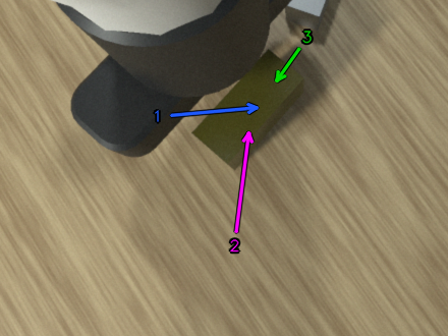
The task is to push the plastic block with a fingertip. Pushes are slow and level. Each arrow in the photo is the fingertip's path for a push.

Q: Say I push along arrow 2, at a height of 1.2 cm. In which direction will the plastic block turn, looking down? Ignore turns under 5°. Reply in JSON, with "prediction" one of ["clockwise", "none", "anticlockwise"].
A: {"prediction": "clockwise"}
